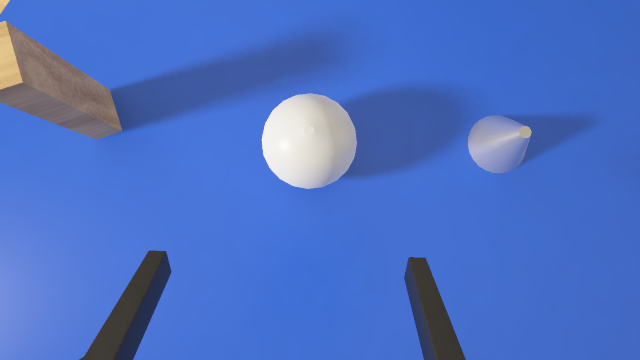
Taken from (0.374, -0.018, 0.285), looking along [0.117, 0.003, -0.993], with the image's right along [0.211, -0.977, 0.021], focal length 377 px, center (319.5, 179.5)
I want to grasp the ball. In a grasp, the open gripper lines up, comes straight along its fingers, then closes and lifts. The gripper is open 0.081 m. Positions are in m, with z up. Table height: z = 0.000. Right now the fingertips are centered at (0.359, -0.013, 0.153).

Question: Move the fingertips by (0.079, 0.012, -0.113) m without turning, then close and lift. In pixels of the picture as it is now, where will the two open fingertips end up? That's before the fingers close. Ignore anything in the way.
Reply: (246, 122) and (368, 126)

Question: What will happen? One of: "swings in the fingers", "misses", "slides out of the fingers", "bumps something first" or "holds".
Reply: holds

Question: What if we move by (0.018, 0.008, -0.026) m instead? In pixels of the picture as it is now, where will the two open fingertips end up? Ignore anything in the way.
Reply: (184, 207) and (379, 212)

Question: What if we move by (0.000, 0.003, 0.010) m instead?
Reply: (148, 263) and (405, 269)

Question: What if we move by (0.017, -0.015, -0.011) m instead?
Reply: (229, 221) and (445, 227)

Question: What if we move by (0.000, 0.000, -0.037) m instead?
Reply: (200, 253) and (385, 258)

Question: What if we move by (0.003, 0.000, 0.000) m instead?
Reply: (171, 254) and (407, 260)

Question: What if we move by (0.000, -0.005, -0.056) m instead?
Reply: (221, 252) and (387, 256)

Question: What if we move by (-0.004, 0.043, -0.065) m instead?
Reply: (132, 239) and (291, 243)

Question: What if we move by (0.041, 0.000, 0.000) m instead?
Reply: (199, 145) and (427, 152)
